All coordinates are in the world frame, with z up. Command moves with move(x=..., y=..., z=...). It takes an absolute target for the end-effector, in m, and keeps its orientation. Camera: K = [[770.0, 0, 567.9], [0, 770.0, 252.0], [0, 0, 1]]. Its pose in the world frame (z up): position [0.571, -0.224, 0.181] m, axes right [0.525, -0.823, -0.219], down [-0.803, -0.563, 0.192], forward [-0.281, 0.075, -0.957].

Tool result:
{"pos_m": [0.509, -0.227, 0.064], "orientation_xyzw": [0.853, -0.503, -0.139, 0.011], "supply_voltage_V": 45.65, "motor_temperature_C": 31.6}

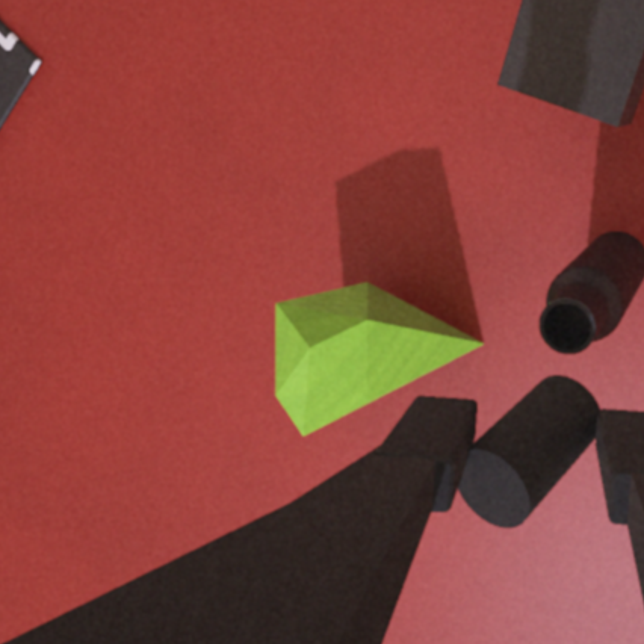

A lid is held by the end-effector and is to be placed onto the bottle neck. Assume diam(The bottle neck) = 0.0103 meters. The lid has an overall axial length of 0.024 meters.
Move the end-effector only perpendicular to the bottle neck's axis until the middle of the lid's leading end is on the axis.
move(x=0.521, y=-0.219, z=0.064)
